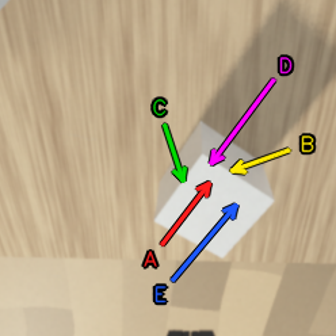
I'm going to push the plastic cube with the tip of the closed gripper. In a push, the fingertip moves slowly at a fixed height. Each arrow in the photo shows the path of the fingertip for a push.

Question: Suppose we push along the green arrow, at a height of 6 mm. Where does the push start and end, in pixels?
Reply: From (164, 125) to (182, 180)

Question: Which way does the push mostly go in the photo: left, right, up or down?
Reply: down

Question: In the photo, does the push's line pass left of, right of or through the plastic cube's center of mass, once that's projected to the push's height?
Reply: Left of it

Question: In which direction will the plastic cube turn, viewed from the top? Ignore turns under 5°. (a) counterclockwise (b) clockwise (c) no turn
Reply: a
